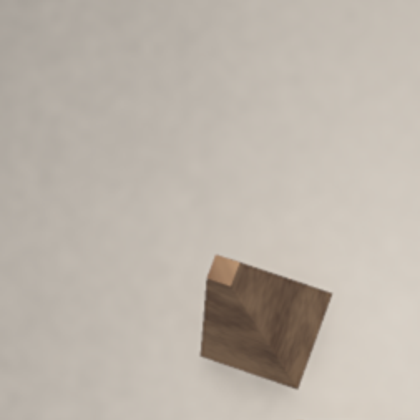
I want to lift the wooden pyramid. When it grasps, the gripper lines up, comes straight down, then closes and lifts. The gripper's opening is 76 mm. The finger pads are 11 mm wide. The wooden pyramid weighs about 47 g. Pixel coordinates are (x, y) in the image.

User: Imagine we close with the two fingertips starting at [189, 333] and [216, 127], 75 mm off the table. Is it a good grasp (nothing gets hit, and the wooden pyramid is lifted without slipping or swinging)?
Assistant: No
